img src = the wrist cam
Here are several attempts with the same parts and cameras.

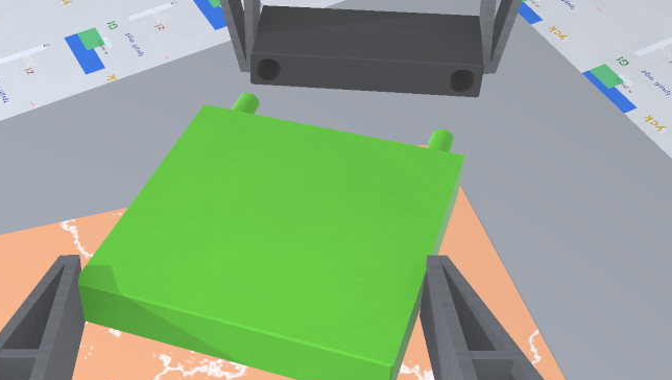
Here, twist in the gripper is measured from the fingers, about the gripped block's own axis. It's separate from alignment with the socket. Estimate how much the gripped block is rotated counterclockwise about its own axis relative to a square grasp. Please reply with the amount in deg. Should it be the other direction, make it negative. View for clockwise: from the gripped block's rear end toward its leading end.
0
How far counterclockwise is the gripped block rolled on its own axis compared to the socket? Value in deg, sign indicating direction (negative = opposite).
0
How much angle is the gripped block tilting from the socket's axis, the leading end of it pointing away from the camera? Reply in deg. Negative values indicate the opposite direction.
0
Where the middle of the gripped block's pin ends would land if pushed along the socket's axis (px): [347, 85]
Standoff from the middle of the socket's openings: 14.8 mm

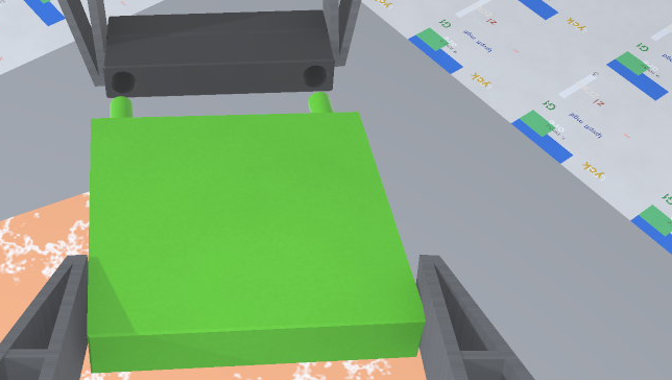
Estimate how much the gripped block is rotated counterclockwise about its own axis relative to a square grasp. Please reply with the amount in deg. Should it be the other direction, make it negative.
-3
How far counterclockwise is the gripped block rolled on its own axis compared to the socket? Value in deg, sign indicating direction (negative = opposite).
-3
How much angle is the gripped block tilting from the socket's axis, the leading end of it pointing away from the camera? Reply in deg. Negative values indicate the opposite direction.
-1
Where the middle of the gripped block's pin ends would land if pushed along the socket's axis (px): [219, 79]
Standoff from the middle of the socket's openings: 9.8 mm

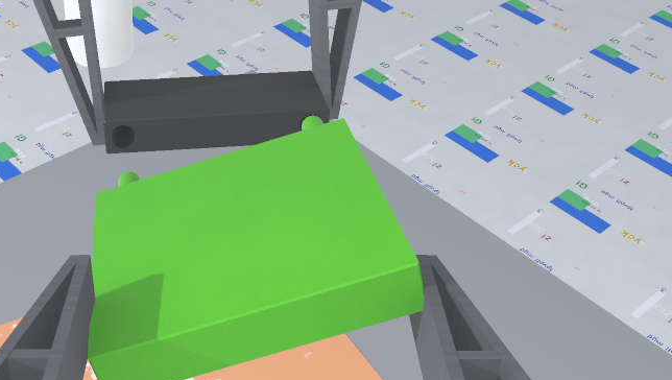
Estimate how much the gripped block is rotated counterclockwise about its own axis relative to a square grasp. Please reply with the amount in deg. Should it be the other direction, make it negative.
15
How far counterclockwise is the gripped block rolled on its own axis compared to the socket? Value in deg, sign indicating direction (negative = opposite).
15
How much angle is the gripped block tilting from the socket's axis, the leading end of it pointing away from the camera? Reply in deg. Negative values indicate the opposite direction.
2
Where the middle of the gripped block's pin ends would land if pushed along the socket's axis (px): [217, 142]
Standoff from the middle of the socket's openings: 5.5 mm

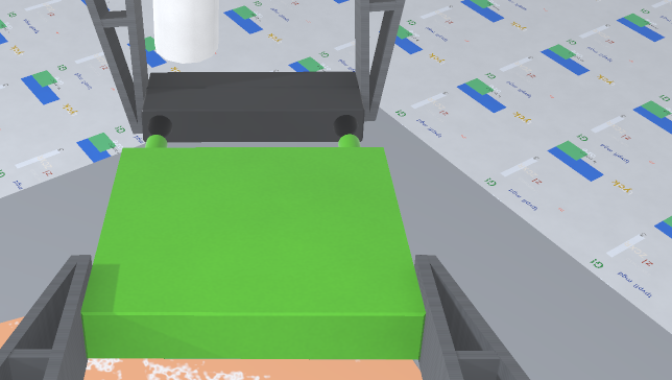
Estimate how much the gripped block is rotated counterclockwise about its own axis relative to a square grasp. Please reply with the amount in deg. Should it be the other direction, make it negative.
0
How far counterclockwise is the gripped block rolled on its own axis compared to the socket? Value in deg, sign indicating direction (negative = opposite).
0
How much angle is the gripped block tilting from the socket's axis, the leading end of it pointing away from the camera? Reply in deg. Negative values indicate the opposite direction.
0
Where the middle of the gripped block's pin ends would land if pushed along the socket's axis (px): [252, 126]
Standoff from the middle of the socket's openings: 9.4 mm
